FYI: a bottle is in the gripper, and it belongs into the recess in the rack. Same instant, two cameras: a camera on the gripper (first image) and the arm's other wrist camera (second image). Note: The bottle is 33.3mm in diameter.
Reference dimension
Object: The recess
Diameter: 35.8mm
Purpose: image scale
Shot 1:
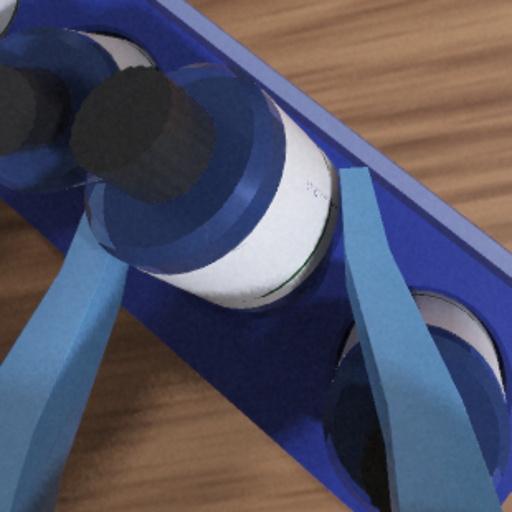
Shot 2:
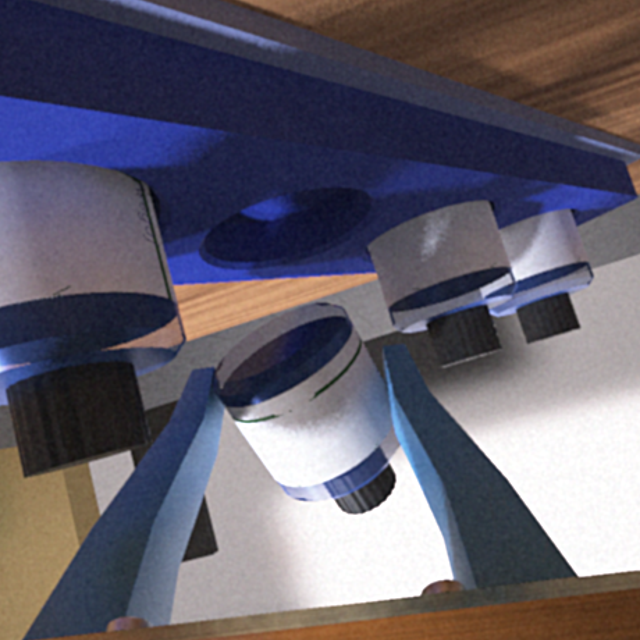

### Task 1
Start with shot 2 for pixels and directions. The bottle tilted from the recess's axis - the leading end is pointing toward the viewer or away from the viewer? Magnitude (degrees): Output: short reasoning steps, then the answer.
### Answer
If it were straight, the bottle would be seen about 80° from end-on
It's seen about 107° from end-on
Its rear end leans 107 - 80 = 27° away from the viewer, so its leading end points toward the viewer
=> 27 degrees toward

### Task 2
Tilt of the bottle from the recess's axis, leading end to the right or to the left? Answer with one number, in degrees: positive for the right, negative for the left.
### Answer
-14

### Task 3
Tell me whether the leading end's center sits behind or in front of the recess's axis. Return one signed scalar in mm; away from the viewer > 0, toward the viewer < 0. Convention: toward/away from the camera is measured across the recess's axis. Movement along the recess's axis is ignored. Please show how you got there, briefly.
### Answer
Shot 2: leading end at (273, 339), recess at (290, 234)
Shot 1: leading end at (267, 221), recess at (246, 237)
Let g be the gap along the axis, d the offset away from shot 2's camera, and s the offset to the right in shot 2
s ≈ -9.6 mm
In shot 2 it looks 20.3 mm out along the axis: 0.94 g + 0.35 d + 0.02 s = 20.3
In shot 1 it looks 0.1 mm across the axis (down is positive): -0.81 d - 0.58 s = 0.1
Solving: g = 19.3 mm, d = 6.8 mm
=> 6.8
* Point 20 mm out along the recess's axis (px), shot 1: (216, 258)
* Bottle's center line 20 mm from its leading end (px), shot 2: (317, 409)
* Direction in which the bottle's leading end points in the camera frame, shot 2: [-0.46, -0.81, -0.37]
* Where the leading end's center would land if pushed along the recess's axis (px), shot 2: (250, 256)
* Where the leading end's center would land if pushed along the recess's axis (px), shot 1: (289, 205)
